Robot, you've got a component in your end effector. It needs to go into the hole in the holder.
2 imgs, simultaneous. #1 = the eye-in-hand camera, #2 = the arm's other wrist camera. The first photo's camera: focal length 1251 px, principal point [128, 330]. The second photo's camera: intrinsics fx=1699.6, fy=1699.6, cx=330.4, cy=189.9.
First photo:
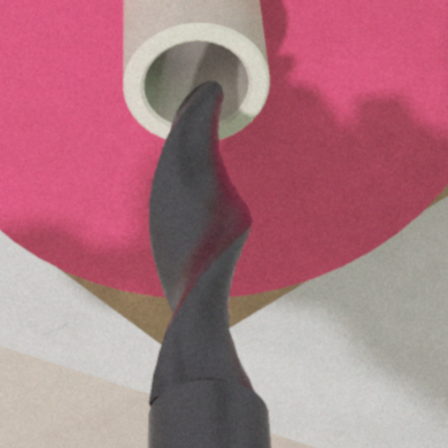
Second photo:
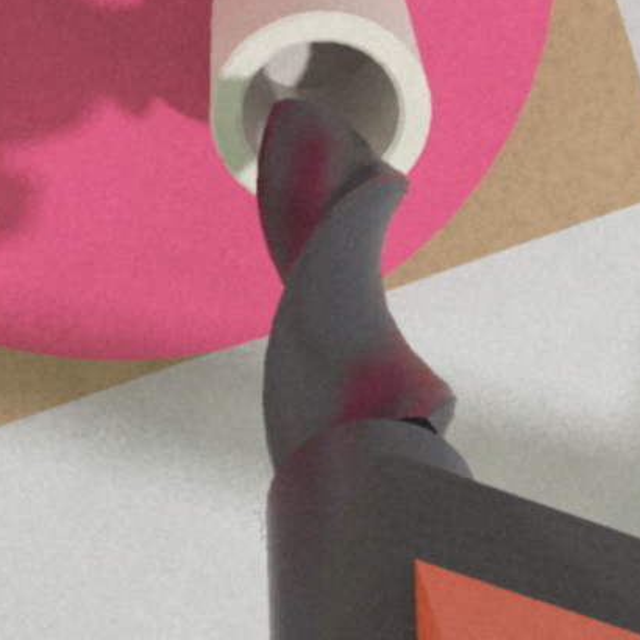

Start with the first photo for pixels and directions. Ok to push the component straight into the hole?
Yes. It's lined up and straight, so slide it straight in.
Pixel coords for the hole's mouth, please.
[196, 87]
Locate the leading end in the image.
[196, 117]
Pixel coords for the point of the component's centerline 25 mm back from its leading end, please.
[201, 254]
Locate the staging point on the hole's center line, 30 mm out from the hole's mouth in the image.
[206, 244]
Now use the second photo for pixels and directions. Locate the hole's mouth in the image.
[320, 116]
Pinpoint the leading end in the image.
[328, 148]
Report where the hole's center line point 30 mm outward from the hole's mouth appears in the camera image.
[342, 294]
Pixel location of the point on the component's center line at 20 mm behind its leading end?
[342, 264]
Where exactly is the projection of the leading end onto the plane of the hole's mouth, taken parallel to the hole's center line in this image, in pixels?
[323, 115]
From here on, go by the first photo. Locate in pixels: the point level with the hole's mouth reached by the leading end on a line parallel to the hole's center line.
[194, 86]
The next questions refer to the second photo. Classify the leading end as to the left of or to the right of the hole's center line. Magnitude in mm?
0.3 mm right
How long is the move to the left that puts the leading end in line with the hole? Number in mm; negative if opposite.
0.3
